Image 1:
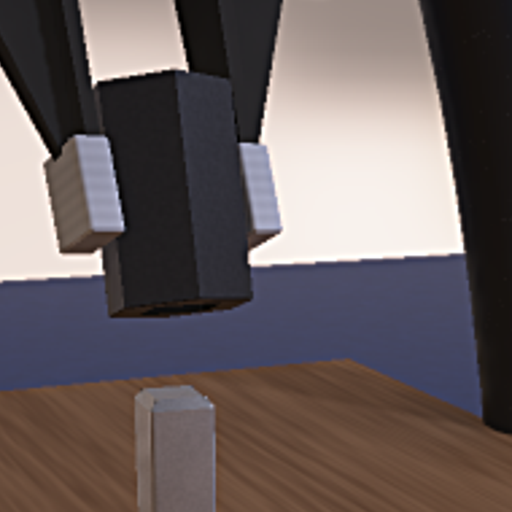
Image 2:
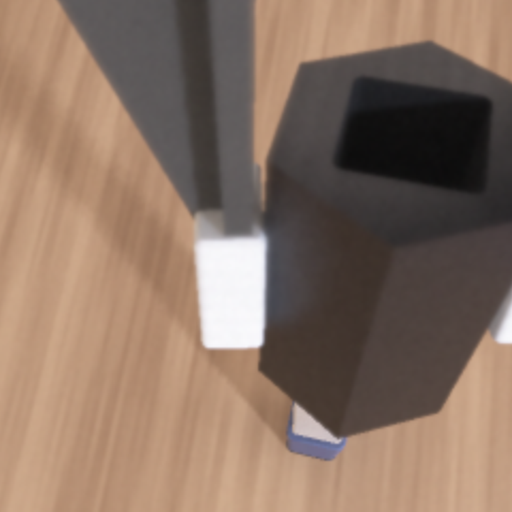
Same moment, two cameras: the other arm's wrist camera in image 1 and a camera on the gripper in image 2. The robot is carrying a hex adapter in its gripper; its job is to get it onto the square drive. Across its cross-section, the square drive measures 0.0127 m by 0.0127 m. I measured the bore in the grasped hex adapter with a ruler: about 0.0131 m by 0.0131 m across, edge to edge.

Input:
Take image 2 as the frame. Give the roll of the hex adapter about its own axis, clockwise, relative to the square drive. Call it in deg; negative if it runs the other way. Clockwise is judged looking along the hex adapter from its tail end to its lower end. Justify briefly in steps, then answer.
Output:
Across its lower end, its midline runs from [270, 329] to [443, 367]
Matched to the square drive, that would run from [270, 330] to [443, 366]
So it's rolled about 1° clockwise
Answer: 1
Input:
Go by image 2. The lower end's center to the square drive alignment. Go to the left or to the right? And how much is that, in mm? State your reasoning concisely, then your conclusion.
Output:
Lower end at [355, 348], square drive at [340, 358]
Gap along the axis ≈ 15.9 mm
Pushed straight on, it lands at [345, 370]
Its miss has a component of 4.3 px to the right
Scale that way ≈ 6.24 px/mm
Offset = 4.3 / 6.24 = 0.7 mm
Answer: left, 0.7 mm
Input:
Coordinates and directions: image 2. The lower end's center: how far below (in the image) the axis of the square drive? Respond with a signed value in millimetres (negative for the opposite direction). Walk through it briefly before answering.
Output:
Lower end at [355, 348], square drive at [340, 358]
Gap along the axis ≈ 15.9 mm
Pushed straight on, it lands at [345, 370]
Its miss has a component of 12.7 px toward the bottom of the picture
Scale that way ≈ 6.1 px/mm
Offset = 12.7 / 6.1 = 2.1 mm
Answer: 2.1
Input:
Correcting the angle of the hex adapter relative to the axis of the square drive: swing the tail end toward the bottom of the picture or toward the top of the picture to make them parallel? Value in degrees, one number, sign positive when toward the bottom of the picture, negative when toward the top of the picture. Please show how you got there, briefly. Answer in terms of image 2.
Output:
Lower end at [355, 348]
30 mm back along its center line: [396, 198]
If it were straight, that would be at [386, 275]
The difference has a component of 82.2 px toward the top of the picture
At about 9.5 px/mm, that's 82.2 / 9.5 = 8.7 mm
Its tail end leans asin(8.7 / 30) = 17° that way, so its lower end points toward the bottom of the picture
Answer: 17
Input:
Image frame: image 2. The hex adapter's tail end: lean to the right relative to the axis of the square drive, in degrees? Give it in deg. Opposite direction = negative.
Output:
3
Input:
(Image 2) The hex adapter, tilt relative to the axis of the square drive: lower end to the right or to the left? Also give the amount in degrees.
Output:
left, 3°
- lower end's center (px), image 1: [180, 309]
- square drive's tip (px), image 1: [173, 392]
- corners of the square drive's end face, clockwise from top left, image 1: [139, 388], [192, 384], [208, 396], [154, 401]
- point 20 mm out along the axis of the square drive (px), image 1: [171, 285]
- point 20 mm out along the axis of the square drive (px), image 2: [352, 325]
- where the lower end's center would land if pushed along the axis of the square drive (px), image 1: [182, 394]
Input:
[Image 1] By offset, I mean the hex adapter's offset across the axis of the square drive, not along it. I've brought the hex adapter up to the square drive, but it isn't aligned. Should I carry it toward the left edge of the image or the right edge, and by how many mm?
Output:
The left edge, 1.6 mm
